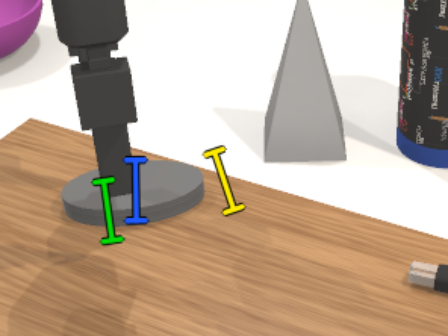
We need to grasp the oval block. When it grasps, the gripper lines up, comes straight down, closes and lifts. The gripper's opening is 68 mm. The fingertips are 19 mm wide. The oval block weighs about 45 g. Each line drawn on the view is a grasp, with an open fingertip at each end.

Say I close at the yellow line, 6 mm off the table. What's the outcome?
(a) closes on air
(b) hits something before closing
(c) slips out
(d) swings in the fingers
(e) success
a
